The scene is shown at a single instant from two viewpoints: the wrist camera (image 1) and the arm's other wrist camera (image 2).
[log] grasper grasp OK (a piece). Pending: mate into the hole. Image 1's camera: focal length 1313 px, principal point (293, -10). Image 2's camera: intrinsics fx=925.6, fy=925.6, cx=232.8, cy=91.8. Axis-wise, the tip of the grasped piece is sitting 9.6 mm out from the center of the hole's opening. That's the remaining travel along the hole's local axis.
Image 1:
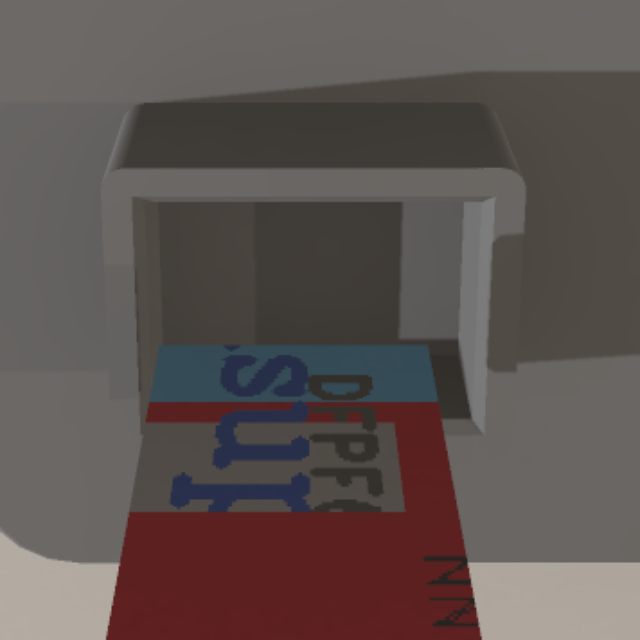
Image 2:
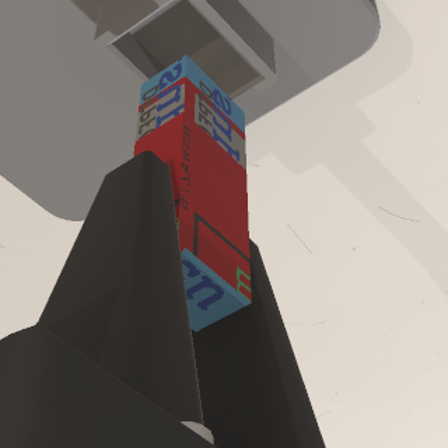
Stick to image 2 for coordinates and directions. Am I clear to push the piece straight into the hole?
Yes. It's lined up and straight, so slide it straight in.
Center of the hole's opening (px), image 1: (312, 319)
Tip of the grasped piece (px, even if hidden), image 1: (293, 413)
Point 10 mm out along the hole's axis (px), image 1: (315, 404)
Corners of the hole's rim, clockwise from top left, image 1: (143, 207), (483, 207), (473, 425), (151, 425)
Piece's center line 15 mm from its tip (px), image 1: (293, 589)
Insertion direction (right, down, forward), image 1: [0.00, -0.28, 0.96]
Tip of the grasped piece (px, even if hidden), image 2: (193, 96)
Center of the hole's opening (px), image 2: (186, 62)
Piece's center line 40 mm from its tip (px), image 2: (187, 272)
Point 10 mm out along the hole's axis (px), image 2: (184, 95)
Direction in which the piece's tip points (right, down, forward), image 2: [-0.01, -0.61, 0.79]
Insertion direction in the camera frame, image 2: [-0.01, -0.61, 0.79]
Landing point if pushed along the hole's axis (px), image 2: (194, 64)
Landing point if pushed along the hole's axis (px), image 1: (293, 330)
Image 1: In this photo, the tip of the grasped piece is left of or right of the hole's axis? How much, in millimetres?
Left, 1.3 mm
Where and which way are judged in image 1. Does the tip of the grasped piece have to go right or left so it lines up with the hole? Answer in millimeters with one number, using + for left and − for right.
-1.3
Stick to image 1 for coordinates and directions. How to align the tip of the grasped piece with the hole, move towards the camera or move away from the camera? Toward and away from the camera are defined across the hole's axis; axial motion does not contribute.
Towards
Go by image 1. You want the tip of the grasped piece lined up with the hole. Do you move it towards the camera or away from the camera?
Towards
